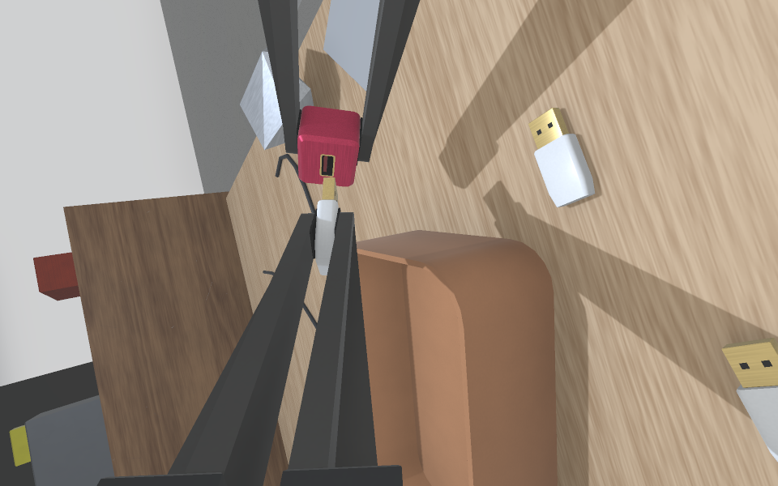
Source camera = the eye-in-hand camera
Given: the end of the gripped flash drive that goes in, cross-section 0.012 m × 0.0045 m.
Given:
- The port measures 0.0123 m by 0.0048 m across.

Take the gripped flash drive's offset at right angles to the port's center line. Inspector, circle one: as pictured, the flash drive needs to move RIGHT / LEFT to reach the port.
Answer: Left
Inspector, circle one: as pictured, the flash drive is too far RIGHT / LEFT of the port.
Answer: Right
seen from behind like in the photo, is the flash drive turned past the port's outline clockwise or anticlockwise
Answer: anticlockwise
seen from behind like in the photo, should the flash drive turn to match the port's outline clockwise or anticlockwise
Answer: clockwise
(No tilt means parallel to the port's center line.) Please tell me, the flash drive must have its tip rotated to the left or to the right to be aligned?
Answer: To the right.
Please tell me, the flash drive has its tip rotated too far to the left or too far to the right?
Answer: Too far to the left.
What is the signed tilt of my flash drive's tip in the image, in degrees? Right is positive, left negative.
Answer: -2°
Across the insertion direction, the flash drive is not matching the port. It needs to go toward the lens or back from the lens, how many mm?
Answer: Back from the lens, 1.2 mm.
